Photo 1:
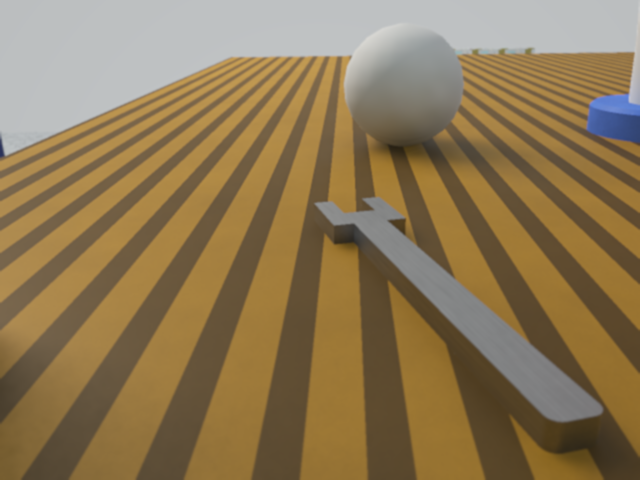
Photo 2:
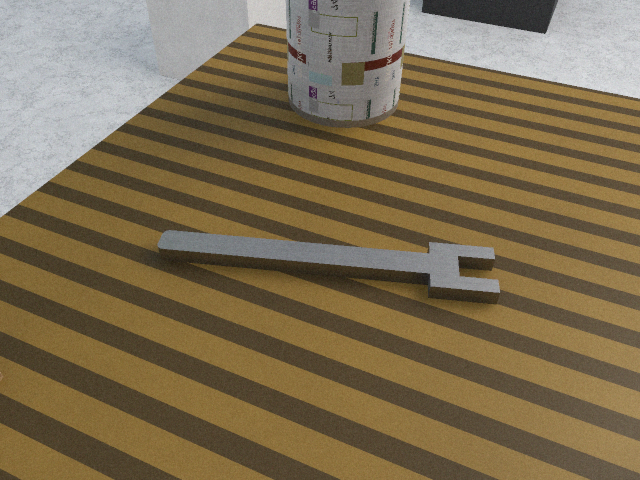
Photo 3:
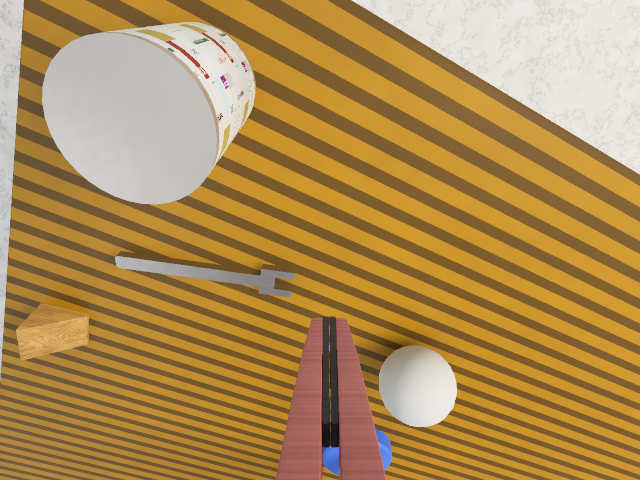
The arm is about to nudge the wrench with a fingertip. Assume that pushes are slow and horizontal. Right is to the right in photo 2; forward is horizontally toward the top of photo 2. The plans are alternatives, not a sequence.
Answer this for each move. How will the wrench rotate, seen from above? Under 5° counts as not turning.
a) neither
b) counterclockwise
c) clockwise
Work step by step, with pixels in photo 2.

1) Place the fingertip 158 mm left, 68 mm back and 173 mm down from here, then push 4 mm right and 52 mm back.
Center of mass: (339, 261)
Path: (219, 200) to (212, 272)
Looking along the push, its line passes 59 mm right of the center of mass.
Pushing on the right turns it counterclockwise.
Answer: b

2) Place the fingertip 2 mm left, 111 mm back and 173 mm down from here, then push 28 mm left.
Center of mass: (339, 261)
Path: (539, 260) to (479, 260)
The line of the push goes through the center of mass.
That leaves almost no lever to turn it.
Answer: a
